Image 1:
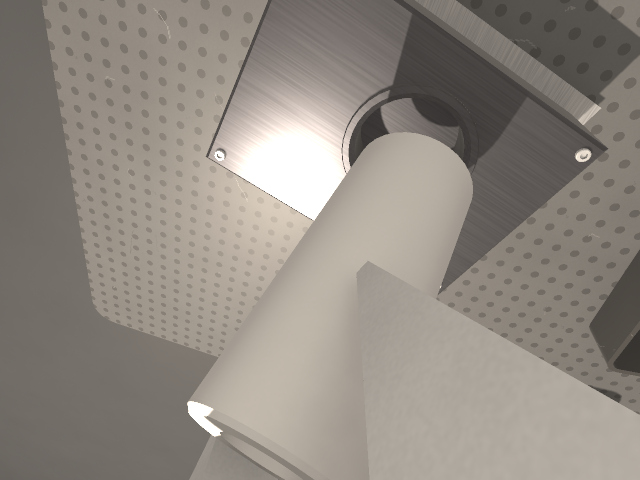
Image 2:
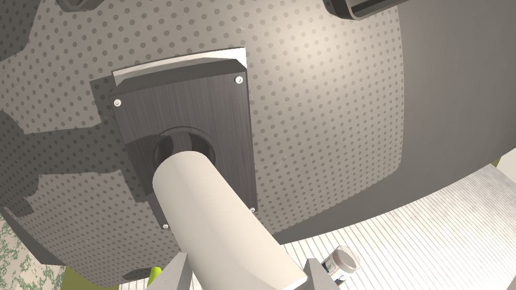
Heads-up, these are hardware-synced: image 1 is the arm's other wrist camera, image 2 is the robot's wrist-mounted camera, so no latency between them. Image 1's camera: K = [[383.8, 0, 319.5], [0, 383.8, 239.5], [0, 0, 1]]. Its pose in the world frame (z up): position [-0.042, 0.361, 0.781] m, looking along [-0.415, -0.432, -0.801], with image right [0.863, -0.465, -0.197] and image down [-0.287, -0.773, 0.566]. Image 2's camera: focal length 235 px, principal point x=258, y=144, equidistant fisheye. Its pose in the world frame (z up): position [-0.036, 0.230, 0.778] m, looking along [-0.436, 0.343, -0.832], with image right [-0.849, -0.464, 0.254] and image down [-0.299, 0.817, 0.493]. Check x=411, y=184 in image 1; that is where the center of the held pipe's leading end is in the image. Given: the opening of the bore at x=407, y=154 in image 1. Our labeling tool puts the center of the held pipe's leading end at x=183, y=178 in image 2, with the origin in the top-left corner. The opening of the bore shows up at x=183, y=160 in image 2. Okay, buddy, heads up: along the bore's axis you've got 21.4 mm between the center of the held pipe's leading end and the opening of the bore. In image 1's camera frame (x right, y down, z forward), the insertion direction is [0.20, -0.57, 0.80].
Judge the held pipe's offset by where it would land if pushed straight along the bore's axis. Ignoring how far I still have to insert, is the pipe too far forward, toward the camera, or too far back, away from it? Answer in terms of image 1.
It's too far back.
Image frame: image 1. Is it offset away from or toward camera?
Away
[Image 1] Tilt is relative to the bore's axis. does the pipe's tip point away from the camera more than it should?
no
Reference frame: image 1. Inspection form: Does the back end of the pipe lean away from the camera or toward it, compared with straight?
The back end leans 12° away from the camera.
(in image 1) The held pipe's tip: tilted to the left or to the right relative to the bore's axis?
right
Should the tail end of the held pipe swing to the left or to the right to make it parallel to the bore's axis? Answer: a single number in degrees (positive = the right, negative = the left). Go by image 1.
17
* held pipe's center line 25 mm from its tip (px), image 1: x=382, y=239
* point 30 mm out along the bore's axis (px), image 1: x=406, y=194
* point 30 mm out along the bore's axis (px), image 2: x=183, y=190
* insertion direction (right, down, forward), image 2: [-0.25, -0.49, 0.83]
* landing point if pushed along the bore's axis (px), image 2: x=183, y=158
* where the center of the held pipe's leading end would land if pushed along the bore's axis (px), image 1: x=411, y=157
